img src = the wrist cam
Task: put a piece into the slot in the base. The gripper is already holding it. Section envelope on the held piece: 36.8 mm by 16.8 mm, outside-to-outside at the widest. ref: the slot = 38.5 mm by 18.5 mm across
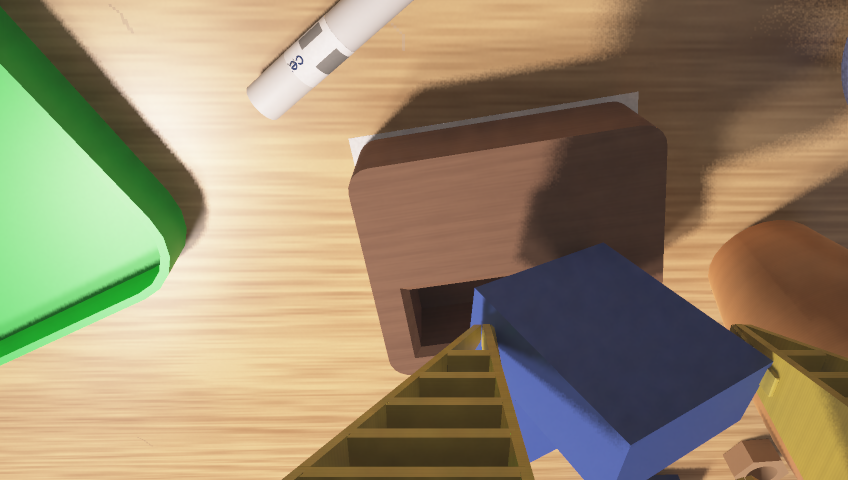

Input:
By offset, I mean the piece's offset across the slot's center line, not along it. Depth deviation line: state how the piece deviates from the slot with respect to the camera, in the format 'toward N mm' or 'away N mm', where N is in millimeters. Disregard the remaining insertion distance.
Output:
toward 10 mm
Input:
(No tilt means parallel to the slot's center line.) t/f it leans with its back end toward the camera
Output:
false
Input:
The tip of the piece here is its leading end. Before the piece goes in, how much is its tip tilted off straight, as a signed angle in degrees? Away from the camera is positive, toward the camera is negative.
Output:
-17°
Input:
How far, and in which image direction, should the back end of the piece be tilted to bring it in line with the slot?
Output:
26° to the left
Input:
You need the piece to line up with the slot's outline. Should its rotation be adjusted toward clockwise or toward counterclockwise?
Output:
It should be adjusted toward counterclockwise.
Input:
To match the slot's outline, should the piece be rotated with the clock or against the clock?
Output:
against
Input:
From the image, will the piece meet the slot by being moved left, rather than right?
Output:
Yes
